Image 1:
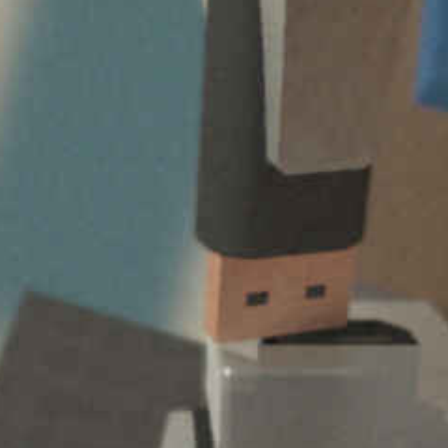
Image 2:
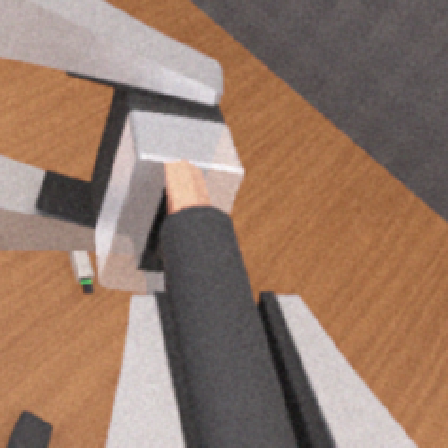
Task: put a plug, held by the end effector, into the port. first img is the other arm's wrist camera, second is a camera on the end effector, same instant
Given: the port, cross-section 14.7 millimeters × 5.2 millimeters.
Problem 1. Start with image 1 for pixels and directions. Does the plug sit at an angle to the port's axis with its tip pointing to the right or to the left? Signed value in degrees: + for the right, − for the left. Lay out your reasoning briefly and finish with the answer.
Tip at (272, 325)
10 mm back along its center line: (280, 229)
If it were straight, that would be at (276, 229)
The difference has a component of 3.7 px to the right
At about 10.72 px/mm, that's 3.7 / 10.72 = 0.3 mm
Its tail end leans asin(0.3 / 10) = 2° that way, so its tip points to the left
Final answer: -2
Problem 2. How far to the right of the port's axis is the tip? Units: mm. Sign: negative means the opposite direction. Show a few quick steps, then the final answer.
Tip at (272, 325), port at (335, 332)
Gap along the axis ≈ 0.4 mm
Pushed straight in, it lands at (271, 329)
Its miss has a component of 63.6 px to the left
Scale that way ≈ 10.53 px/mm
Offset = 63.6 / 10.53 = 6.0 mm
Final answer: -6.0
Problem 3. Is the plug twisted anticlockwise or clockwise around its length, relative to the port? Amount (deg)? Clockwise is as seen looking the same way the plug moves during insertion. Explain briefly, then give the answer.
Across its tip, its midline runs from (206, 334) to (334, 317)
Matched to the port, that would run from (200, 323) to (343, 327)
So it's rolled about 18° anticlockwise
Final answer: 18° anticlockwise
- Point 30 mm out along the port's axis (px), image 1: (355, 22)
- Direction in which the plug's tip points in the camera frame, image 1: [-0.04, 0.97, 0.23]
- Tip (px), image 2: (185, 200)
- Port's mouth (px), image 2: (168, 232)
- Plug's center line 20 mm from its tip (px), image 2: (214, 332)
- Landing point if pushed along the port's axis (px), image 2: (185, 198)
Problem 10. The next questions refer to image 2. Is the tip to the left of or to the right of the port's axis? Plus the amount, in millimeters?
3.0 mm right
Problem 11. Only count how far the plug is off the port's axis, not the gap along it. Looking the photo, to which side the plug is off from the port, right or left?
Right
